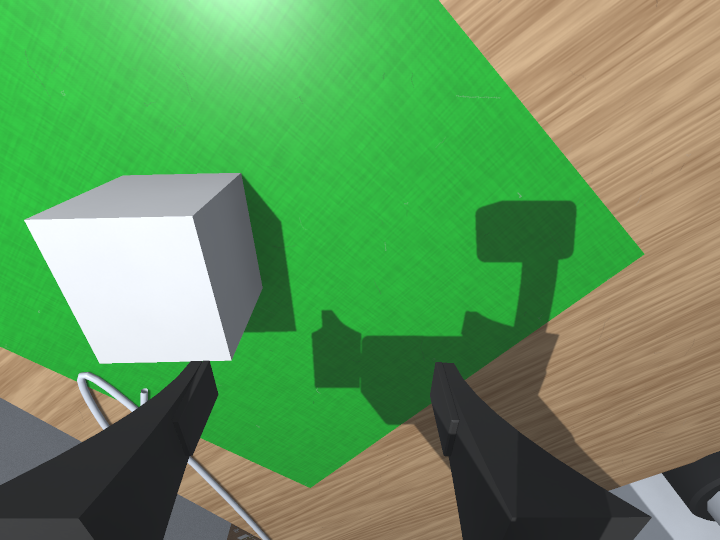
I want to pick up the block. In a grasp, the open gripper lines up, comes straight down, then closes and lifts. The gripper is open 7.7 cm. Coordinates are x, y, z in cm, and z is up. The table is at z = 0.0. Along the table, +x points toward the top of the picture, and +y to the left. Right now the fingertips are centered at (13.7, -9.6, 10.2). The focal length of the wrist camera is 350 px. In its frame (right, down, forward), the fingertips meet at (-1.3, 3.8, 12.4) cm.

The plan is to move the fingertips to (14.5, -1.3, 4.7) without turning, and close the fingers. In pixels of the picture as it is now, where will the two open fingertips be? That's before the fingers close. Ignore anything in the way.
(75, 278) and (238, 280)

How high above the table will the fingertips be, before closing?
4.7 cm

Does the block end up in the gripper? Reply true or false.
true

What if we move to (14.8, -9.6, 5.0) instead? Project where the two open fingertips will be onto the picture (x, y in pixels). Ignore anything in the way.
(249, 274) and (413, 276)

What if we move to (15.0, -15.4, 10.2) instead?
(380, 347) and (606, 349)

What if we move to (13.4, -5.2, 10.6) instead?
(85, 390) and (307, 391)
